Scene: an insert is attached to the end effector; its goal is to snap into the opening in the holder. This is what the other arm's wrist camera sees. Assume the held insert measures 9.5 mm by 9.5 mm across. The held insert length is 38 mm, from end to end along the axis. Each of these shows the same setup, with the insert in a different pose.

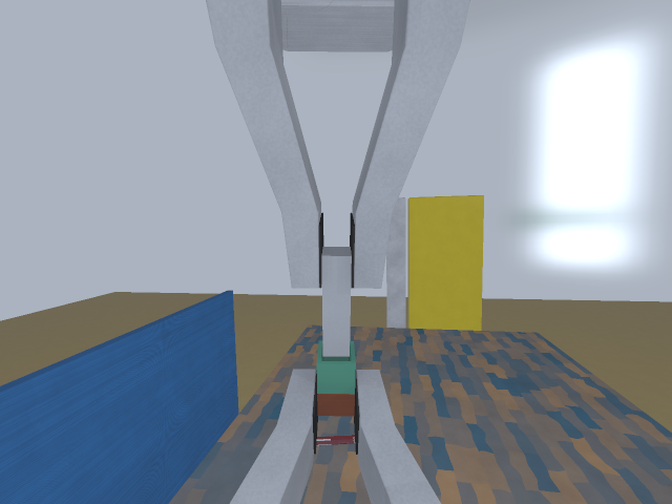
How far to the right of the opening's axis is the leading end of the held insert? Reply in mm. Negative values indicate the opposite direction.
0.0
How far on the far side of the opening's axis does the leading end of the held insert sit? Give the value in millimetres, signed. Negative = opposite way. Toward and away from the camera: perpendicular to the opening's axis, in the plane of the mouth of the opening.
0.0
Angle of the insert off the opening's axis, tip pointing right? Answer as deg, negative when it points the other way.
0
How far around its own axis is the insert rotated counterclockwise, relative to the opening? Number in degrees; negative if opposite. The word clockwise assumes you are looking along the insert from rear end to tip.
0
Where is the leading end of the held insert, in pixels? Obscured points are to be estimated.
(336, 348)
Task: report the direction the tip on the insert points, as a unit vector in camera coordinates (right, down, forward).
[0.00, 0.95, 0.32]

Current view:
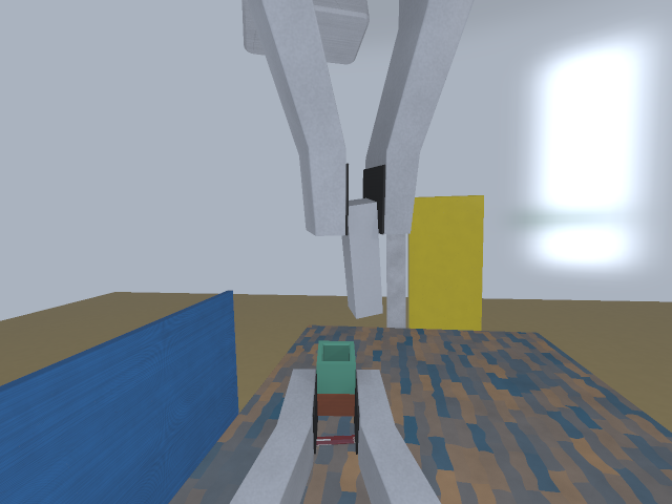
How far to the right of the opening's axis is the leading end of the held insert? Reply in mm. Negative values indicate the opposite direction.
10.1
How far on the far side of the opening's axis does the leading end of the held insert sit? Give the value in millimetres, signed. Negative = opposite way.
-0.5
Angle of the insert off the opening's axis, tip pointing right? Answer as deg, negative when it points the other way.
6
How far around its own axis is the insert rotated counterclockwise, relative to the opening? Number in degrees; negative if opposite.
14
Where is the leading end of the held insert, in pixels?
(365, 309)
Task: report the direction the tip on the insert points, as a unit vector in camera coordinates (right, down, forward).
[0.10, 0.94, 0.32]

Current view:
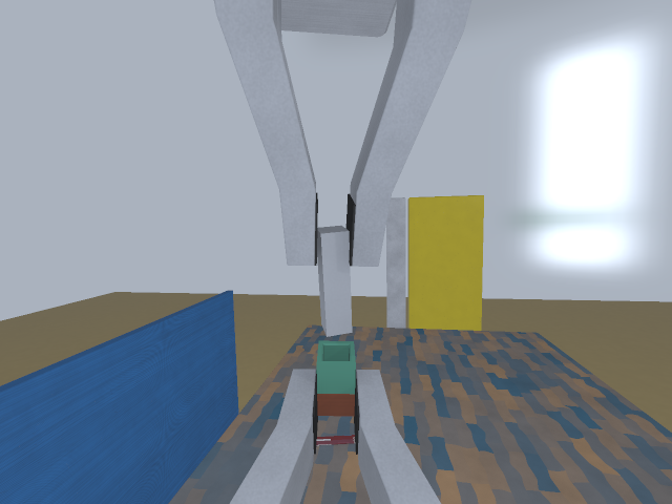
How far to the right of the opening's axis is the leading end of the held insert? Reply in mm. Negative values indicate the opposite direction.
0.0
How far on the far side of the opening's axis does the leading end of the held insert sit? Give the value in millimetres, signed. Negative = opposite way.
3.8
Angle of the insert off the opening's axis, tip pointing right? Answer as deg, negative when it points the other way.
3
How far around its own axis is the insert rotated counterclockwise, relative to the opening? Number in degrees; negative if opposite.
14
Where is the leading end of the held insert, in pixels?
(336, 328)
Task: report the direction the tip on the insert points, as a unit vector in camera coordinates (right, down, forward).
[0.04, 0.96, 0.29]

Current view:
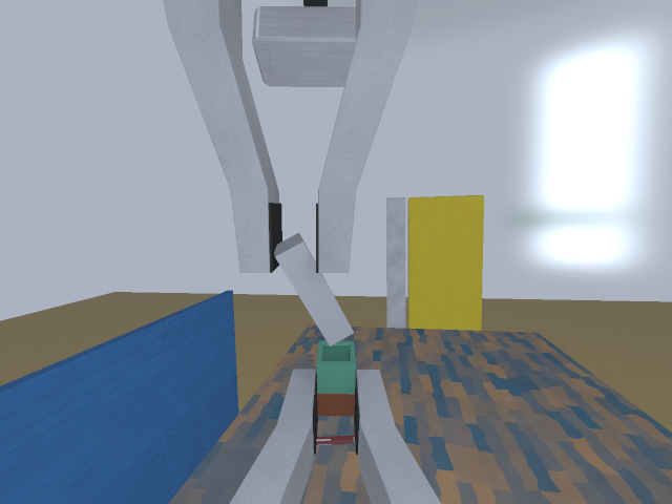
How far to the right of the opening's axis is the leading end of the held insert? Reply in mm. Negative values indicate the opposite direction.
0.8
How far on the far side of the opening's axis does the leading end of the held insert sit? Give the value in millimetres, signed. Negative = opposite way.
-2.0
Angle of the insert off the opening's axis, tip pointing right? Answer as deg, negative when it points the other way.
25
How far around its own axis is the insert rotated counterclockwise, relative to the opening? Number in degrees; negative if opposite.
14
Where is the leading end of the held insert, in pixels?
(338, 331)
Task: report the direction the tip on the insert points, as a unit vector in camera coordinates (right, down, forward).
[0.42, 0.81, 0.41]

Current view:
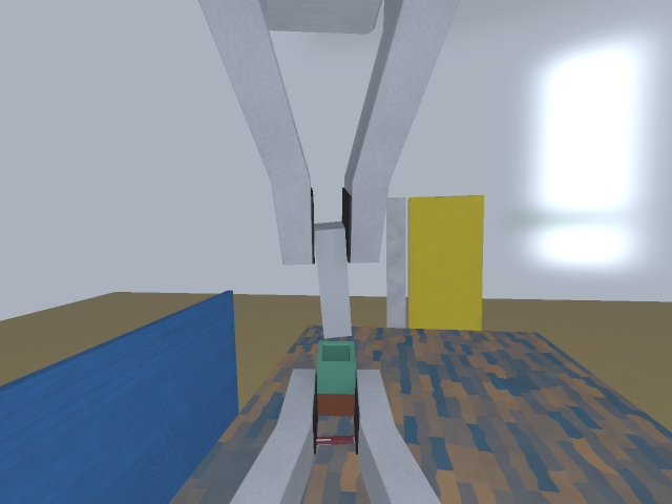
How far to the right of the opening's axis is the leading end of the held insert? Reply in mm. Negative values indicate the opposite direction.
0.1
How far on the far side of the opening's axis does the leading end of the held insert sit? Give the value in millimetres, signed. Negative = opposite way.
-2.0
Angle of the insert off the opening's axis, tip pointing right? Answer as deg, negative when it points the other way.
4
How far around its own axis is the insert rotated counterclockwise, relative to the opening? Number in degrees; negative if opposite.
5
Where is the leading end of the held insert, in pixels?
(336, 329)
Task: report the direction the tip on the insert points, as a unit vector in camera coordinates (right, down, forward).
[0.07, 0.95, 0.32]

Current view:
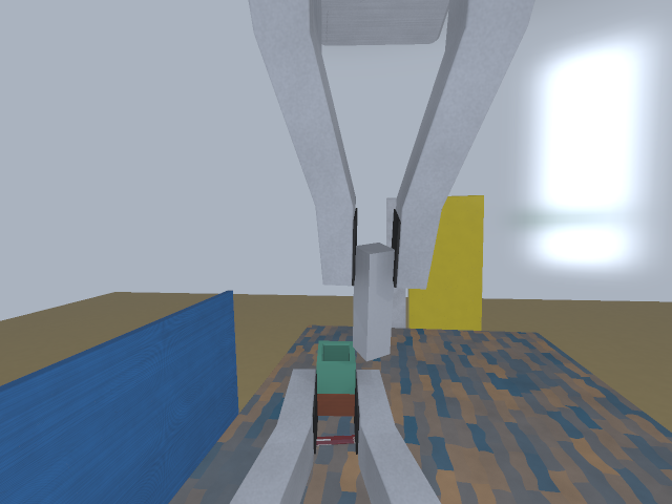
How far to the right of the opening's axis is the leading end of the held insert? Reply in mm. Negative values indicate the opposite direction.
12.6
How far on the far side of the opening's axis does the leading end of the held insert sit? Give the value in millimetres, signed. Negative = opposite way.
-3.7
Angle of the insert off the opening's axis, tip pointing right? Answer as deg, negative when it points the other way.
0
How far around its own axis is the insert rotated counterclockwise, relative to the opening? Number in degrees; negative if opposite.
26
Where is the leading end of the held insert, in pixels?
(370, 350)
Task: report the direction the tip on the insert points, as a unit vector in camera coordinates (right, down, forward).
[0.00, 0.95, 0.31]

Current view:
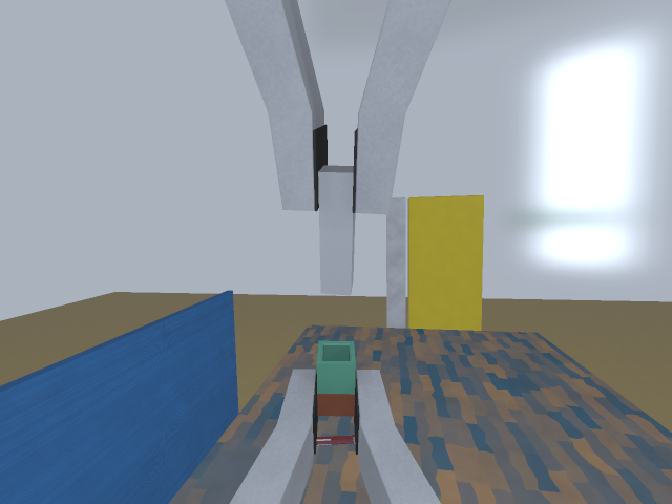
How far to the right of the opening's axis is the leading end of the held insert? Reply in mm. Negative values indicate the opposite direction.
0.4
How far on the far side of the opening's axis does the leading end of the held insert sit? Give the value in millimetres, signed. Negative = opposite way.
-5.3
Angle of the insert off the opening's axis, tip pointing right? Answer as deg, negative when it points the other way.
0
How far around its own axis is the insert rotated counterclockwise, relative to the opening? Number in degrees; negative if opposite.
-7
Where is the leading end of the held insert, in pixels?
(337, 286)
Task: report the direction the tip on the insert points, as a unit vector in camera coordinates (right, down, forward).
[0.00, 0.90, 0.43]

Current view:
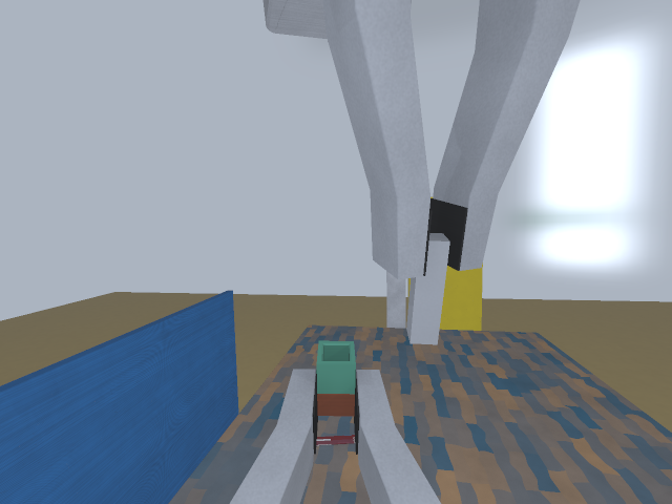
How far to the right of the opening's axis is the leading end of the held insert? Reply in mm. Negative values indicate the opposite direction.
30.8
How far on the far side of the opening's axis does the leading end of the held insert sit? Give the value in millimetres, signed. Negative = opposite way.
5.2
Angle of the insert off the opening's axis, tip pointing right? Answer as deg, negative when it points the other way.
0
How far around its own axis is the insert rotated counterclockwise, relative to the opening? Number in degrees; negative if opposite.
-4
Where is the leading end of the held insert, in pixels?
(421, 336)
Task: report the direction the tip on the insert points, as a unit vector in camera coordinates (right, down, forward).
[0.00, 0.95, 0.32]
